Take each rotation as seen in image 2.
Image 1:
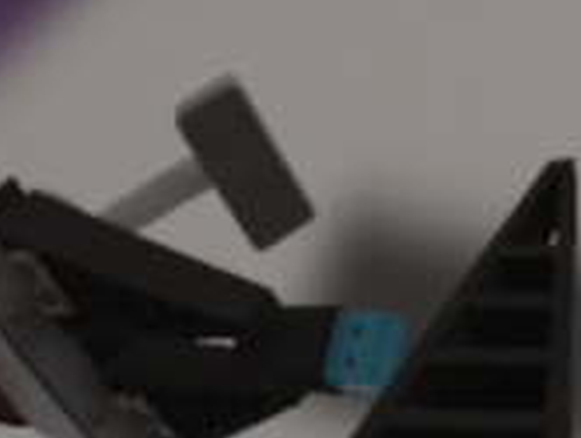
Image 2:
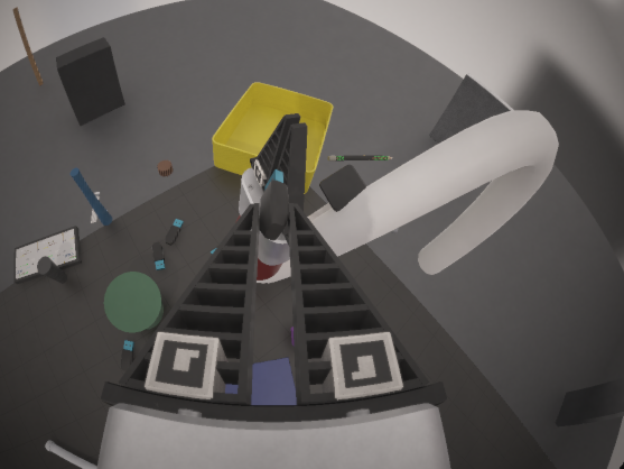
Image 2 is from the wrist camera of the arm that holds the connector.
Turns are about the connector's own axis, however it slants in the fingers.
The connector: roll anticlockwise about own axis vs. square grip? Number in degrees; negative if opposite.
-27
